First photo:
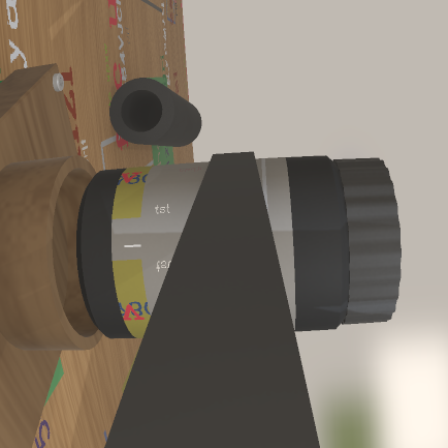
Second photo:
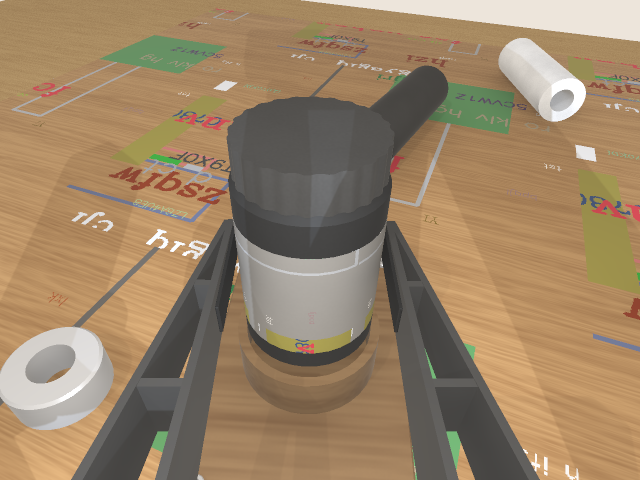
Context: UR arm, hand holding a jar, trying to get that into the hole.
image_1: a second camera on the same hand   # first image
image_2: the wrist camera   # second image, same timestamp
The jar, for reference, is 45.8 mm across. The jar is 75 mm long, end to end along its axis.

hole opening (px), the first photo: (85, 252)
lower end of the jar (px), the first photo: (103, 254)
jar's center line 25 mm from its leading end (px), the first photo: (192, 249)
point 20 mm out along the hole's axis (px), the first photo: (154, 248)
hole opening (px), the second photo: (309, 322)
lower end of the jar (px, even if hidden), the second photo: (309, 316)
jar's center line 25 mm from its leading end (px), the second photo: (309, 268)
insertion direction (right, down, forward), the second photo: [-0.02, 0.76, 0.65]
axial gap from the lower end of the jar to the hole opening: 5.5 mm
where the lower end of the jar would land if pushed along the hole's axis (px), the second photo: (309, 325)
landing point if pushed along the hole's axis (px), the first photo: (84, 255)
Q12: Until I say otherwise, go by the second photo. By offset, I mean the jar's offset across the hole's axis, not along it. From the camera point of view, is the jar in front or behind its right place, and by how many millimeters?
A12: In front, 1.3 mm
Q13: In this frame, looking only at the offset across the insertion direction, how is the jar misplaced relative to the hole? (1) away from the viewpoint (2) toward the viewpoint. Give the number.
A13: 2
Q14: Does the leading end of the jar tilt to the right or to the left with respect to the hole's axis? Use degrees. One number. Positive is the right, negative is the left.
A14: 0
